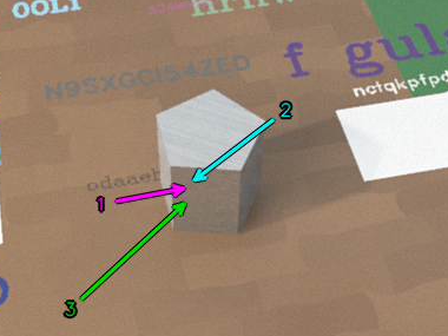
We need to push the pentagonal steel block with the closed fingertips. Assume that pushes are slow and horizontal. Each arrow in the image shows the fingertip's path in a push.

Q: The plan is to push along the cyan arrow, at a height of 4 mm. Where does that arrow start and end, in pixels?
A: From (272, 120) to (194, 179)

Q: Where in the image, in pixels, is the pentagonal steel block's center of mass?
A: (209, 166)

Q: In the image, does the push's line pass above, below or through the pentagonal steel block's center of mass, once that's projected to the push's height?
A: Above it

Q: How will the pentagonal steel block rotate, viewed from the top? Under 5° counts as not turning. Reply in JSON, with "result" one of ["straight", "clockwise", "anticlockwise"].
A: {"result": "anticlockwise"}
